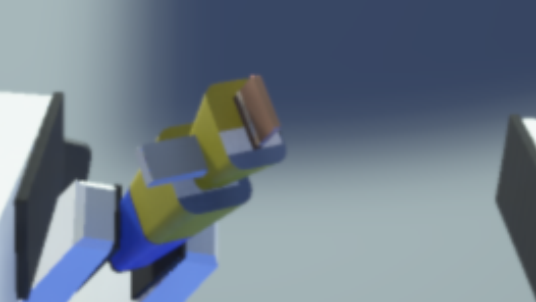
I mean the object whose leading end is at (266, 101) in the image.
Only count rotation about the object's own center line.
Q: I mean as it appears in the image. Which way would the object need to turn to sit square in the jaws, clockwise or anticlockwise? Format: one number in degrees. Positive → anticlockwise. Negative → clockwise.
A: -21
